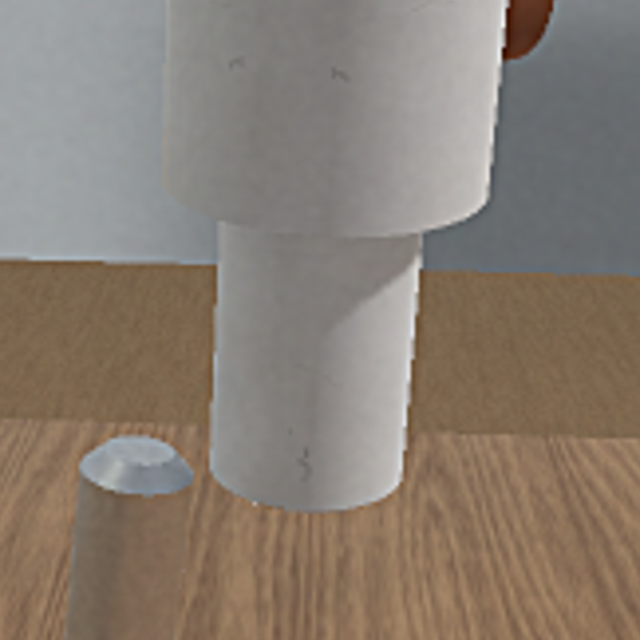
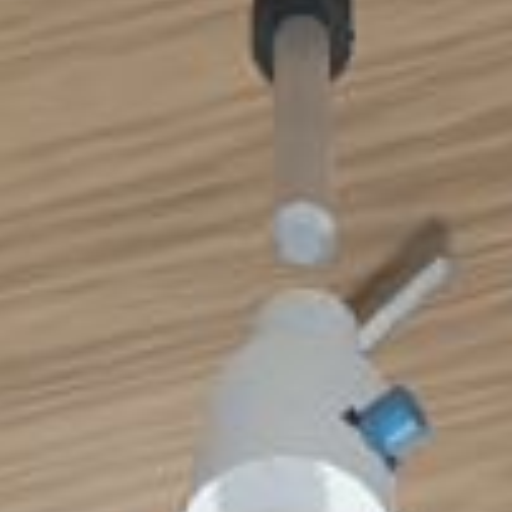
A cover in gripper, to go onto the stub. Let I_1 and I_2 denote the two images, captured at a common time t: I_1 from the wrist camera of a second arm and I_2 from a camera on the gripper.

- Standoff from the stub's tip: 0.6 mm
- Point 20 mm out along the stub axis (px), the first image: (167, 180)
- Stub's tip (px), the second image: (301, 243)
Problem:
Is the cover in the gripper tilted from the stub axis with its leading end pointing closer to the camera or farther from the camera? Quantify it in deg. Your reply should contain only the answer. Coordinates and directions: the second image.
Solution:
Farther, 4 degrees
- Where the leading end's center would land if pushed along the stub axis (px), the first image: (304, 479)
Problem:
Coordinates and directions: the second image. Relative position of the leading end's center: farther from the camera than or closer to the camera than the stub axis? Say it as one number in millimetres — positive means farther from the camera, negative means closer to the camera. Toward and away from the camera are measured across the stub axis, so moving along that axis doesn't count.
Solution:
12.0
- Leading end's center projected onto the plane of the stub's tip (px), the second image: (305, 337)
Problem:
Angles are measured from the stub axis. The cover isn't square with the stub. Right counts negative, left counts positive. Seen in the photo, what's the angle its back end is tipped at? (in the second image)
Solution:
2°
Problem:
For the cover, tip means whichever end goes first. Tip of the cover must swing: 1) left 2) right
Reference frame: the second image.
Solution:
1
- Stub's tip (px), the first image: (138, 450)
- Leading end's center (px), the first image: (305, 471)
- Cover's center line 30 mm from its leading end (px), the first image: (332, 49)
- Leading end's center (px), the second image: (305, 340)
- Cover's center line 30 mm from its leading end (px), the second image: (294, 461)
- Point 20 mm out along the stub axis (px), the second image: (301, 327)
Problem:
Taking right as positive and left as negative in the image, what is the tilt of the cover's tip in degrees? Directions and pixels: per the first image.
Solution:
4°
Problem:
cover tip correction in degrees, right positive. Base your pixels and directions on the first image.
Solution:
-4
